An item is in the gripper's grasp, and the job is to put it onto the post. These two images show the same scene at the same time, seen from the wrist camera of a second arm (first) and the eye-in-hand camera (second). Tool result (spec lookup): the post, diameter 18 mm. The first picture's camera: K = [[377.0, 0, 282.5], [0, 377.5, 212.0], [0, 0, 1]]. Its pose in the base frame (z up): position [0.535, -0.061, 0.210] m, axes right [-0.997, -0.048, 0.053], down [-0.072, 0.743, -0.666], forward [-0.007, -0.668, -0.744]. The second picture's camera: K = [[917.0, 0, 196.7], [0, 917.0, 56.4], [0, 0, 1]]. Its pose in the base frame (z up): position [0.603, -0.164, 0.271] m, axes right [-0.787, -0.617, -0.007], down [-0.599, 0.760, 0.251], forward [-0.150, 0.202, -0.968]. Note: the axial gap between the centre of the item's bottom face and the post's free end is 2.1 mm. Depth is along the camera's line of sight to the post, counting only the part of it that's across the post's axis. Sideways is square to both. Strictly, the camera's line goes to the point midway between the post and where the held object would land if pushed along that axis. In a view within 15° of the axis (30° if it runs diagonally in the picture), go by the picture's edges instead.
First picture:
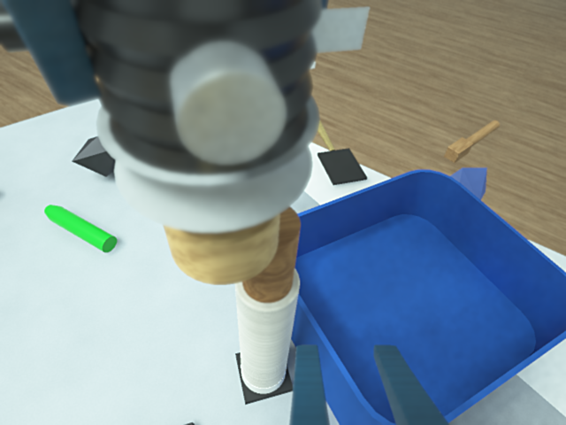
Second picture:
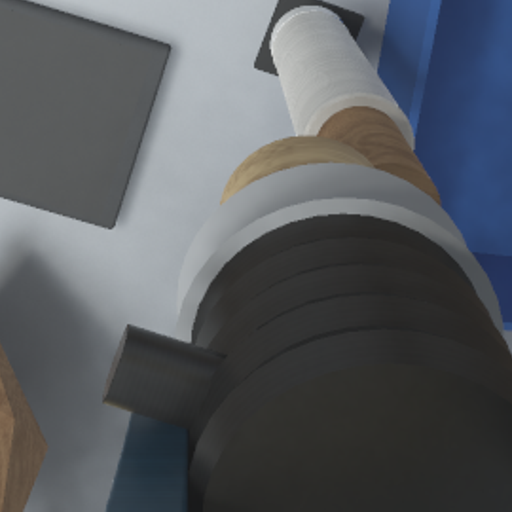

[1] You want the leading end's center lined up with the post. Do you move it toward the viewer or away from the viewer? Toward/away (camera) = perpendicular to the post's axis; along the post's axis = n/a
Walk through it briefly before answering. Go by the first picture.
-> The first picture: leading end at (224, 239), post at (269, 222)
The second picture: leading end at (304, 215), post at (388, 212)
Let g be the gap along the axis, d the offset away from the first picture's camera, and s the offset to the right in the first picture
s ≈ -12.7 mm
In the first picture it looks -5.0 mm out along the axis: 0.65 g + 0.76 d + 0.07 s = -5.0
In the second picture it looks -5.0 mm out along the axis: 0.45 g - 0.49 d + 0.75 s = -5.0
Solving: g = 2.2 mm, d = -7.3 mm
Answer: away
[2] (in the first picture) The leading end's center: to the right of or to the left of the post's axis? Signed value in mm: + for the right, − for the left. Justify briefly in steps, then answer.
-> Leading end at (224, 239), post at (269, 222)
Gap along the axis ≈ 2.1 mm
Pushed straight on, it lands at (225, 244)
Its miss has a component of 45.1 px to the left
Scale that way ≈ 3.54 px/mm
Offset = 45.1 / 3.54 = 12.7 mm
Answer: -12.7
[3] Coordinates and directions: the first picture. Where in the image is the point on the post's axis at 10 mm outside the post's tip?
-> (271, 198)
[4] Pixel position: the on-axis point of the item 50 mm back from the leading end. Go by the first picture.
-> (207, 62)
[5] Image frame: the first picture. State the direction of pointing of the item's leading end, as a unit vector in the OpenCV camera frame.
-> [-0.05, 0.67, 0.74]
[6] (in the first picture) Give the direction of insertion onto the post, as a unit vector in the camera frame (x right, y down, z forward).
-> [-0.05, 0.67, 0.74]
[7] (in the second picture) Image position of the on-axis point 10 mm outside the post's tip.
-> (400, 237)
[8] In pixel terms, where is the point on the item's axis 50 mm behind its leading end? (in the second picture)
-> (350, 396)
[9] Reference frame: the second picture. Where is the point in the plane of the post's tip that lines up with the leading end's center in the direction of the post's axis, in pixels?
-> (302, 210)
